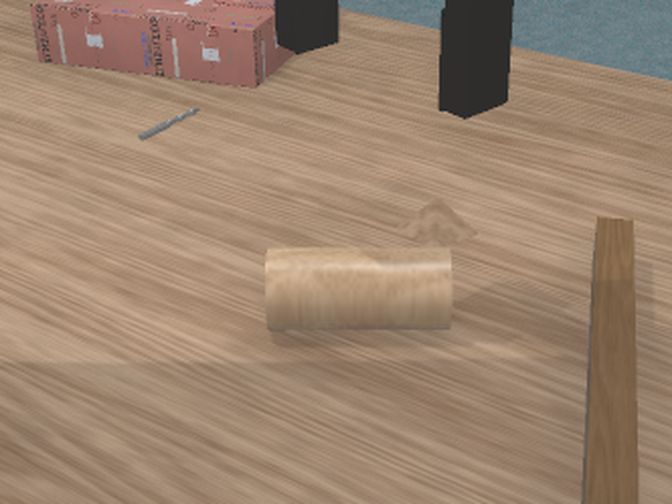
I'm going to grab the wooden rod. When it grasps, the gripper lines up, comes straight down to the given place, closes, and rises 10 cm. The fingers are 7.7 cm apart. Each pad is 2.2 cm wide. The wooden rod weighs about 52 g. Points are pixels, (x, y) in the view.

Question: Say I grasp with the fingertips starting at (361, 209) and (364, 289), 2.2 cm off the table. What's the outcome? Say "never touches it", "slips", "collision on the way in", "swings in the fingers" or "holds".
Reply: collision on the way in
